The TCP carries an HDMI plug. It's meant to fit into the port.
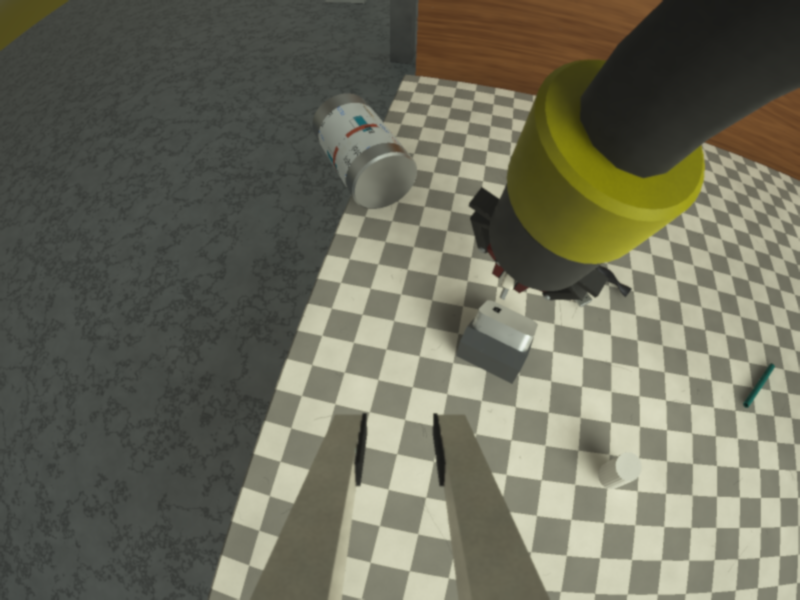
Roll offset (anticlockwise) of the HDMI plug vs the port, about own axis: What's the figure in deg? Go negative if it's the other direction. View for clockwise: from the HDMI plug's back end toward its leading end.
3
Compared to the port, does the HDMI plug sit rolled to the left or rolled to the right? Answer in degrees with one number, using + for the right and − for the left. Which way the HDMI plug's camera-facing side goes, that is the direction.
3
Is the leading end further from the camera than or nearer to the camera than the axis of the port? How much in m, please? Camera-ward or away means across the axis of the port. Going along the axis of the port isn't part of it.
Can't tell exactly from this view: somewhere between 0.007 m nearer and 0.005 m further. A closer look or another angle would help.
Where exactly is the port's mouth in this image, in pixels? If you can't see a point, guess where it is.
(496, 309)
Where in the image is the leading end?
(502, 296)
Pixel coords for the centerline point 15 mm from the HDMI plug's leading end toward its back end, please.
(510, 278)
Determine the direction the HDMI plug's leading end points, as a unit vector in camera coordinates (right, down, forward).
[-0.32, 0.89, 0.33]
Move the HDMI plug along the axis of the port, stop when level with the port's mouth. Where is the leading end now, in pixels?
(496, 309)
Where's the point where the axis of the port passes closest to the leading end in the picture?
(502, 296)
